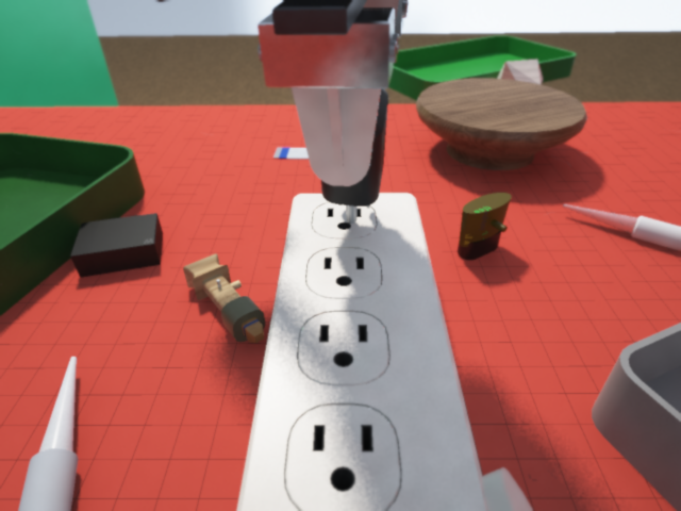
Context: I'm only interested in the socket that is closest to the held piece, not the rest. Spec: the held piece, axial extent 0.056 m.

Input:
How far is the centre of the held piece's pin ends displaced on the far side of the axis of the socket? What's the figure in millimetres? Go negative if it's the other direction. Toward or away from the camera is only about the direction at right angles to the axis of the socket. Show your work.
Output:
Tip at [353, 210], socket at [344, 218]
Gap along the axis ≈ 2.7 mm
Pushed straight in, it lands at [353, 215]
Its miss has a component of 3.0 px to the far side
Scale that way ≈ 1.18 px/mm
Offset = 3.0 / 1.18 = 2.5 mm
So: 2.5
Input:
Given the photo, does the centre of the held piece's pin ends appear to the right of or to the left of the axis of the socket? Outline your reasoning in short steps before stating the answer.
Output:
Tip at [353, 210], socket at [344, 218]
Gap along the axis ≈ 2.7 mm
Pushed straight in, it lands at [353, 215]
Its miss has a component of 9.2 px right
Scale that way ≈ 2.21 px/mm
Offset = 9.2 / 2.21 = 4.2 mm
So: Right
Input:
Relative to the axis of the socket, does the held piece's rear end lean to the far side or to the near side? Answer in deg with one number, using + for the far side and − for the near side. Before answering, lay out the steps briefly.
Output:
If it were straight, the held piece would be seen about 59° from end-on
It's seen about 43° from end-on
Its rear end leans 59 - 43 = 16° to the near side, so its tip points to the far side
So: -16
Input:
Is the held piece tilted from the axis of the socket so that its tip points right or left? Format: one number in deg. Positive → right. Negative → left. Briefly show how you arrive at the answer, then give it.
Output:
Tip at [353, 210]
10 mm back along its center line: [353, 194]
If it were straight, that would be at [353, 191]
The difference has a component of 0.2 px left
At about 2.29 px/mm, that's 0.2 / 2.29 = 0.1 mm
Its rear end leans asin(0.1 / 10) = 1° that way, so its tip points right
So: 1
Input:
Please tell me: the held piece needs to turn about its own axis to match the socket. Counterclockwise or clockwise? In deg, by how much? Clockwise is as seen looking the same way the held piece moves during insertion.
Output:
Counterclockwise, 9 degrees
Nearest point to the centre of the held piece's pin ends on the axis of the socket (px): [344, 213]
